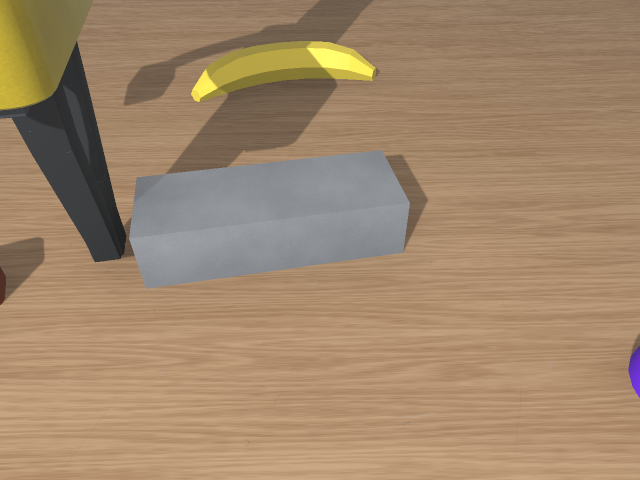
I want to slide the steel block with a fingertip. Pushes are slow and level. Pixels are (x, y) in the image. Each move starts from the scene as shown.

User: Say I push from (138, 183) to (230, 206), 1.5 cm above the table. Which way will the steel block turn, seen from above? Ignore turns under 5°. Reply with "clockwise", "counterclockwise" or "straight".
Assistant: counterclockwise

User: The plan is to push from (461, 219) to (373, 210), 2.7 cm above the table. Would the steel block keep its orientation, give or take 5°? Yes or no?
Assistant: Yes

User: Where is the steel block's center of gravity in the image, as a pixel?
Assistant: (270, 215)

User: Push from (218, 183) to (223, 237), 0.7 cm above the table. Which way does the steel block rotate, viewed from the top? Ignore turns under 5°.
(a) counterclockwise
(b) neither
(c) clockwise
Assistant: a

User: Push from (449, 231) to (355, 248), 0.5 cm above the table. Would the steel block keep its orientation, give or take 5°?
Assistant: No

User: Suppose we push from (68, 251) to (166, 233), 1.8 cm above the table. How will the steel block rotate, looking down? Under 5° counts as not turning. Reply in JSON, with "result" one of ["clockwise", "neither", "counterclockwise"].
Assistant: {"result": "neither"}

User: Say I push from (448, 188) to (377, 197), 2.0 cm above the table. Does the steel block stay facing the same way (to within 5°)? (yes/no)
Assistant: yes

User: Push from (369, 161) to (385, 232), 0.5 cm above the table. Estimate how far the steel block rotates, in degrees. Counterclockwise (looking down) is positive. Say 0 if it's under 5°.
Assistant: -31

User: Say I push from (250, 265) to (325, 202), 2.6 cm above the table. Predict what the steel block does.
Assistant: It slides, and turns counterclockwise by about 20° (seen from above).

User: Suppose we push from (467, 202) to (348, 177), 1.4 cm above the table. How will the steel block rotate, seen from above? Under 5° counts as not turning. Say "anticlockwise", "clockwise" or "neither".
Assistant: anticlockwise

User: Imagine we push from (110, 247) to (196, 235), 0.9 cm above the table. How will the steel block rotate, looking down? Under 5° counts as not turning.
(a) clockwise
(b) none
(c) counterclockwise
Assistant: b

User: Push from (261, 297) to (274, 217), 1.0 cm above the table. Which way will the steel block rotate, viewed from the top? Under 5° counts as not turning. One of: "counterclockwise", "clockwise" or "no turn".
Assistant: no turn

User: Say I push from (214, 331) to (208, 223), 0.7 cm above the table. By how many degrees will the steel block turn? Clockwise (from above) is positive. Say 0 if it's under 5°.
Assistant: 36

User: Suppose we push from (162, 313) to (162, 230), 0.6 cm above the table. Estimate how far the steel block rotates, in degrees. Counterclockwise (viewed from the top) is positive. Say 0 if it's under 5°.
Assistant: -33

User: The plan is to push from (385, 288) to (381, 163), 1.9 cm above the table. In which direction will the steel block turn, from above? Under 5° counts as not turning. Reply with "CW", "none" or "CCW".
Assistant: CCW

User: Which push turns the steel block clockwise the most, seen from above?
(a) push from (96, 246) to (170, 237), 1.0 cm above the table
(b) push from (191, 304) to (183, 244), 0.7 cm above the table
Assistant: (b)
